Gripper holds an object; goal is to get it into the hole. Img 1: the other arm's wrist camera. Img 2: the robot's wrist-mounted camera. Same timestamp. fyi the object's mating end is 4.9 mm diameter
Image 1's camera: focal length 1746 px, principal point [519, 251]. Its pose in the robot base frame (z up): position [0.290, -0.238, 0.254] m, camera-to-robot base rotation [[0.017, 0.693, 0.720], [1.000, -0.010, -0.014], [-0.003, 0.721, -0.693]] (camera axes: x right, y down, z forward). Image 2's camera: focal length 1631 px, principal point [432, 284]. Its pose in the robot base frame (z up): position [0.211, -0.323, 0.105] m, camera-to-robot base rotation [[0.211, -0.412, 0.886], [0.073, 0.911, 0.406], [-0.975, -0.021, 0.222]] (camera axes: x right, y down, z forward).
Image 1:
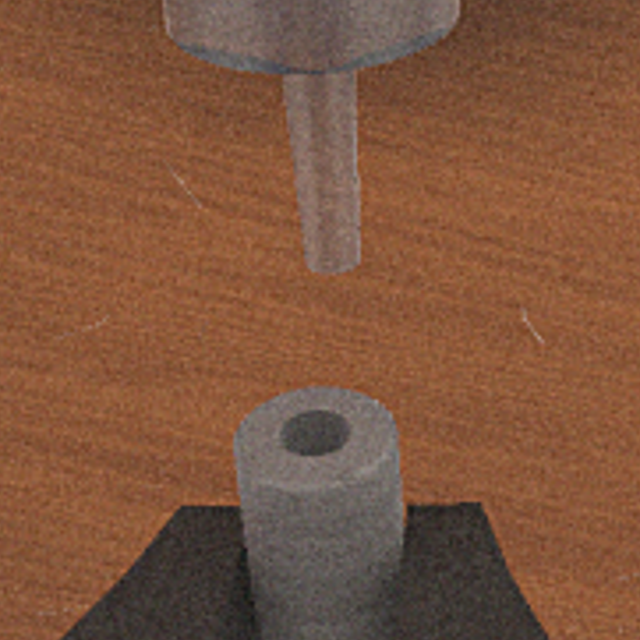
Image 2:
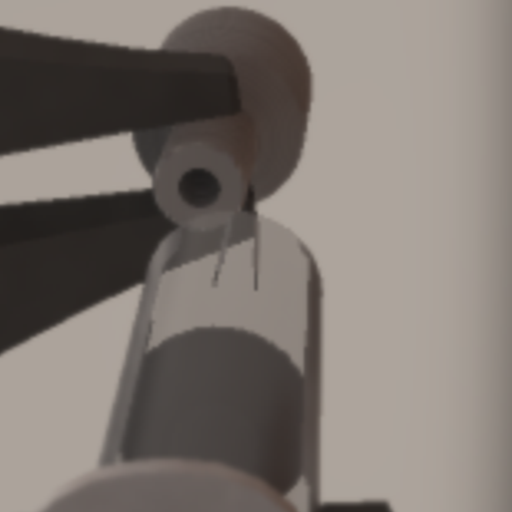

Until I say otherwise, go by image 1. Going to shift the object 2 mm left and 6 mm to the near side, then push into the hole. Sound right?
No. Tilt the object's rear end 2.1° to the near side, pivoting on its tip. Then make that move, and push it straight in.

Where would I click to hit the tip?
[332, 260]

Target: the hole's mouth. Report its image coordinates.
[315, 433]

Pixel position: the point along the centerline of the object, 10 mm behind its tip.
[323, 132]

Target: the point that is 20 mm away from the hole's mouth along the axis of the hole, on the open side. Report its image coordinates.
[290, 189]

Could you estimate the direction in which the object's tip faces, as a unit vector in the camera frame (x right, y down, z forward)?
[0.01, 0.86, 0.51]

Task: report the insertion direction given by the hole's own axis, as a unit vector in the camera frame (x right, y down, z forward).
[0.02, 0.84, 0.54]

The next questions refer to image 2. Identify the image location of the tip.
[243, 227]

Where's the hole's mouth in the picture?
[199, 188]

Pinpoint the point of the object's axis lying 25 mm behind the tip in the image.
[230, 318]

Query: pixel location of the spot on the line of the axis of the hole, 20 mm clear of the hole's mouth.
[179, 251]

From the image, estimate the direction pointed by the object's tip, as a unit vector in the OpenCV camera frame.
[-0.06, -0.41, 0.91]

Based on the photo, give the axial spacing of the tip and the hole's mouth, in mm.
10 mm

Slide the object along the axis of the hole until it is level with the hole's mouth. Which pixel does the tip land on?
[250, 195]

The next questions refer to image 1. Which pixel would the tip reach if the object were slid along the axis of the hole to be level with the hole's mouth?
[343, 379]
